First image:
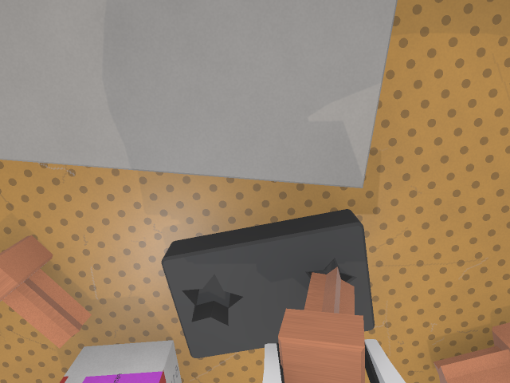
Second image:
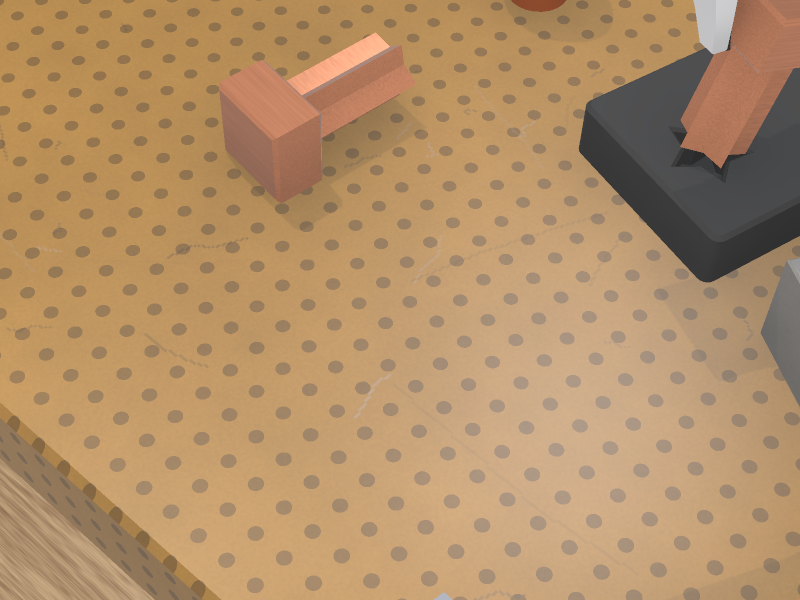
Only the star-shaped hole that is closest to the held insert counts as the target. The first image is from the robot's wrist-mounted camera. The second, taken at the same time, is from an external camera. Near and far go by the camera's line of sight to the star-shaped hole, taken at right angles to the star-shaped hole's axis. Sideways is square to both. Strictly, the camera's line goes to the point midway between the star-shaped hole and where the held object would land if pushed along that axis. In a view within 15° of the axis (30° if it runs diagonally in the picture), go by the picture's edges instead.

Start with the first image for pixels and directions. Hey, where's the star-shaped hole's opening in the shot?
(329, 282)

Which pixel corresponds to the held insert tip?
(330, 284)

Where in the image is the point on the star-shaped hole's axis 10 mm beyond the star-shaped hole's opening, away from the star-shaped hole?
(335, 296)

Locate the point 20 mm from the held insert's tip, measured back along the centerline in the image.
(327, 317)

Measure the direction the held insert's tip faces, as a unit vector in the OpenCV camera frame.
[0.27, -0.31, 0.91]

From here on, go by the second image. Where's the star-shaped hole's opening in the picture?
(707, 148)

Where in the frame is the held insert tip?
(709, 142)

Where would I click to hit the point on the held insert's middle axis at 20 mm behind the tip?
(744, 76)

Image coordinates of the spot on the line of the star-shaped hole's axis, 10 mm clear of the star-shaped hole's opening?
(715, 119)

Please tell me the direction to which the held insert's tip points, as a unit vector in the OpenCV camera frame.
[-0.26, 0.68, 0.69]

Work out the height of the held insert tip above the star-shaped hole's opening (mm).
2

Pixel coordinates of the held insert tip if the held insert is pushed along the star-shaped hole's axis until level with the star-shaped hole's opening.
(707, 148)

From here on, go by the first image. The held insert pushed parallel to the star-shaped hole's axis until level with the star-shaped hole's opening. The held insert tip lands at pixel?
(329, 282)

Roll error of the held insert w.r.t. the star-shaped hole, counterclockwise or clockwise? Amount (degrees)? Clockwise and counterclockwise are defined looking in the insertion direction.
6 degrees clockwise

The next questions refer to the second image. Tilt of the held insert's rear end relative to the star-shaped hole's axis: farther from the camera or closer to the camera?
Farther

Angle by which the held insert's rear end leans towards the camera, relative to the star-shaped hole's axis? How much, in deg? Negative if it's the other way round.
-11
